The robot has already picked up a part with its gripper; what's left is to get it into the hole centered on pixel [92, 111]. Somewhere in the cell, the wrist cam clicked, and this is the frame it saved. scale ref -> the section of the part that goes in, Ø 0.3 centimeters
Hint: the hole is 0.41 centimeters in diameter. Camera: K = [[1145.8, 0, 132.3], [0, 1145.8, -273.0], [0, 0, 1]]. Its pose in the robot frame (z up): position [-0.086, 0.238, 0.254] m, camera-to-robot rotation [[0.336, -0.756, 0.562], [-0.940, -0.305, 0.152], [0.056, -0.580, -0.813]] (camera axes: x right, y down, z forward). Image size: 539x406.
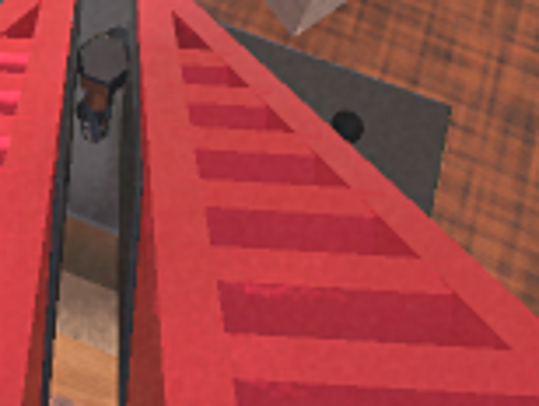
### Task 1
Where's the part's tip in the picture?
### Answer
(95, 129)

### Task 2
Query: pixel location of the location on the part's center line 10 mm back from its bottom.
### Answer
(99, 92)

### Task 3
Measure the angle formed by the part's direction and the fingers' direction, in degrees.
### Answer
47.3

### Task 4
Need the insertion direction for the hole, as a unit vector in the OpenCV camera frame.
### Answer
[-0.06, 0.58, 0.81]

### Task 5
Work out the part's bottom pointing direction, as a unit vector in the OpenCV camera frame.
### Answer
[-0.07, 0.63, 0.77]

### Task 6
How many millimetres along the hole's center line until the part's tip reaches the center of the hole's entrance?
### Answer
19 mm

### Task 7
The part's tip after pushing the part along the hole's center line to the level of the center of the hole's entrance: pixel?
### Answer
(90, 176)

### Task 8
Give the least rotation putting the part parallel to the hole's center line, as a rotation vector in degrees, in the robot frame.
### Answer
[0, -4, 0]

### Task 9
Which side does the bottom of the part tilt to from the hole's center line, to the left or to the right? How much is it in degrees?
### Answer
0.5 deg left

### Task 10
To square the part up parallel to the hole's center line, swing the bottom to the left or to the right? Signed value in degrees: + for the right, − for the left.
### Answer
+0.5

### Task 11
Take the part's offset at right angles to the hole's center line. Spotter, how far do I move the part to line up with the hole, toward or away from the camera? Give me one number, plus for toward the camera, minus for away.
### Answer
-8 mm

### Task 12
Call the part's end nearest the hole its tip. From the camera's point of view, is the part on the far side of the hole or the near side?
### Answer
The near side

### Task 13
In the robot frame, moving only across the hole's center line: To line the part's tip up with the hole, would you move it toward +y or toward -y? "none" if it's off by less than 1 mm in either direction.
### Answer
+y

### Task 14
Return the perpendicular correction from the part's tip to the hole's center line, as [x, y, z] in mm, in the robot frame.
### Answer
[7.3, 2.5, 0.0]

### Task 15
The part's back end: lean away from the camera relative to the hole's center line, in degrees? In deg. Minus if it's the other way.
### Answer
+3.7

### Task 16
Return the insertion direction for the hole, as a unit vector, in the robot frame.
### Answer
[0.00, 0.00, -1.00]
